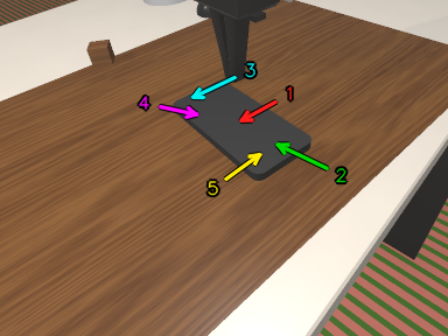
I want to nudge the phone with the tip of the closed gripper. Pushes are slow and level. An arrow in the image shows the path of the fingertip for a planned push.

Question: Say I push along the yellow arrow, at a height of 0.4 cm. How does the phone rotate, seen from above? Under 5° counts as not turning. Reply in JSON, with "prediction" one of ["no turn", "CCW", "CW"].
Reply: {"prediction": "CCW"}
